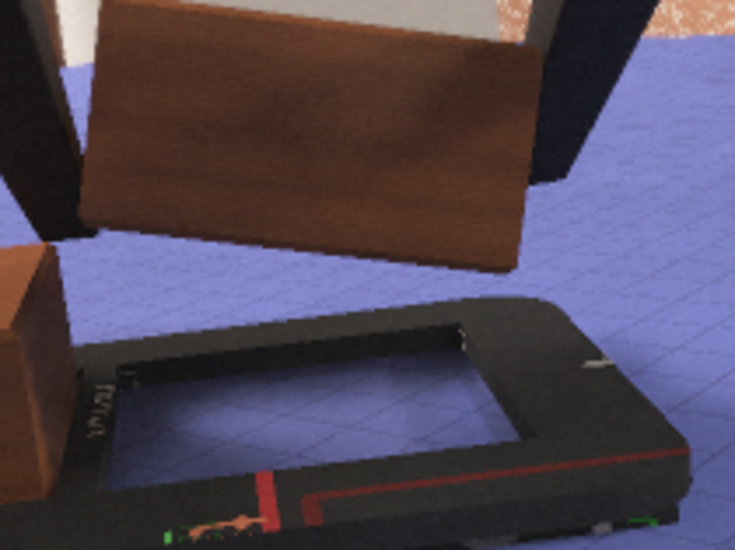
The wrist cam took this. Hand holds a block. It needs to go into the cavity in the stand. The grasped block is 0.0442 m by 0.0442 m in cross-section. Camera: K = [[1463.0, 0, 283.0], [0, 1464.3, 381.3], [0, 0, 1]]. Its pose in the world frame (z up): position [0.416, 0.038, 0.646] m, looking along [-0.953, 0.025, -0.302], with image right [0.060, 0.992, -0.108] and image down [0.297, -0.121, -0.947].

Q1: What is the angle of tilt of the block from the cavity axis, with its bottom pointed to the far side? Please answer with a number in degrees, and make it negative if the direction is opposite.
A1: -12
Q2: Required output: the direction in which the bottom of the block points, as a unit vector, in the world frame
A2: [0.19, -0.23, -0.95]
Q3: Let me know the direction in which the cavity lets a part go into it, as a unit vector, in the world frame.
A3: [0.00, 0.00, -1.00]
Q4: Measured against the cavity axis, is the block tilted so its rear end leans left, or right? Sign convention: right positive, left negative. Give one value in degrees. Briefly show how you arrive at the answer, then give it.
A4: Bottom at (285, 248)
20 mm back along its center line: (305, 72)
If it were straight, that would be at (266, 72)
The difference has a component of 39.6 px right
At about 8.93 px/mm, that's 39.6 / 8.93 = 4.4 mm
Its rear end leans asin(4.4 / 20) = 13° that way, so its bottom points left
Final answer: 13
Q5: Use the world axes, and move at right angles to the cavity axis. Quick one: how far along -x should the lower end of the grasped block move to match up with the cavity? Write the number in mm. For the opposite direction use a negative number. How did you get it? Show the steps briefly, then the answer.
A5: Move right ≈ 0.0 mm, along [0.04, 1.00, 0.00]
Move to the far side ≈ -0.3 mm, along [-1.00, 0.04, 0.00]
x: 0.0 × 0.04 + -0.3 × -1.0 = 0.3 mm
Final answer: -0.3
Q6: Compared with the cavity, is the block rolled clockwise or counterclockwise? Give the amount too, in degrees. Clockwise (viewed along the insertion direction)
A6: 0 deg
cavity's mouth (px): (301, 396)
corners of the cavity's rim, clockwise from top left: (117, 364), (460, 322), (538, 437), (95, 492)
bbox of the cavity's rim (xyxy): [95, 322, 538, 492]
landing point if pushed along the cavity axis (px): (301, 395)
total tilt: 17 deg
